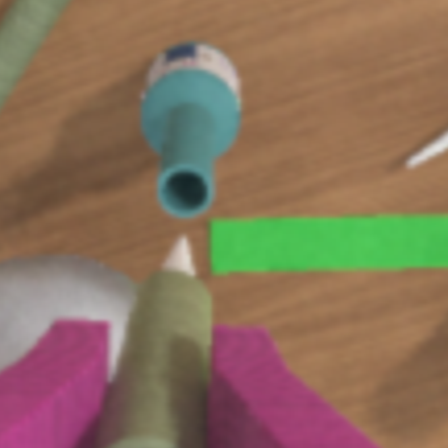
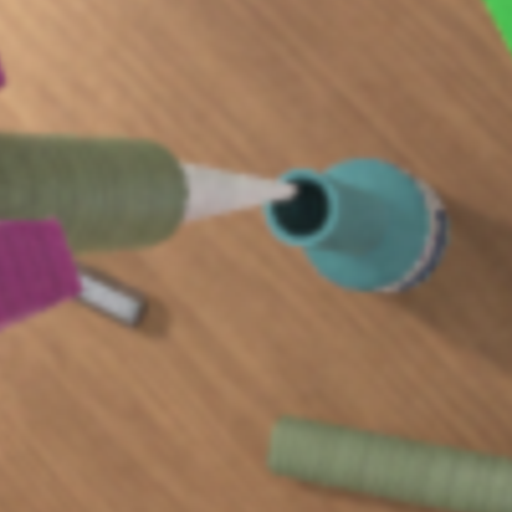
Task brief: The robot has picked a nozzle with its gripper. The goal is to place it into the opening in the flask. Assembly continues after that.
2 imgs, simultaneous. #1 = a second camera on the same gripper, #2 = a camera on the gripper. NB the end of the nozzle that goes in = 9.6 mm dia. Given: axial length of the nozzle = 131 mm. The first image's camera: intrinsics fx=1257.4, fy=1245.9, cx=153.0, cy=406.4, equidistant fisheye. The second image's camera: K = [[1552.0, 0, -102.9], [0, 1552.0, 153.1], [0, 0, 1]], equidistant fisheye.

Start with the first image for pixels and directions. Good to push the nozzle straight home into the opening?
No. Tilt the nozzle's back end 9.2 degrees away from the camera, pivoting on its tip. Move the nozzle 3.3 mm towards the camera. Then slide it straight in.
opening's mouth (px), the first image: [185, 191]
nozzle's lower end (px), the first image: [182, 241]
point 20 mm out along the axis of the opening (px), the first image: [183, 222]
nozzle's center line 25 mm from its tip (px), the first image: [178, 269]
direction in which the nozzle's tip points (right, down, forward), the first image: [0.06, -0.35, 0.94]
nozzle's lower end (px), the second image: [289, 190]
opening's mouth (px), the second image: [301, 207]
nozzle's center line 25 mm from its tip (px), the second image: [225, 191]
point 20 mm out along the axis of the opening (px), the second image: [273, 199]
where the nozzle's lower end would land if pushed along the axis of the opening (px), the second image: [318, 199]
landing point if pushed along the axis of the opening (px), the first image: [184, 204]
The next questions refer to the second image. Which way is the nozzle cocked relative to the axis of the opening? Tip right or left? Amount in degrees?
8.4 degrees right
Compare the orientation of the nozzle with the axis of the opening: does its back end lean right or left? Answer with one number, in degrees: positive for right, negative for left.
-8.4
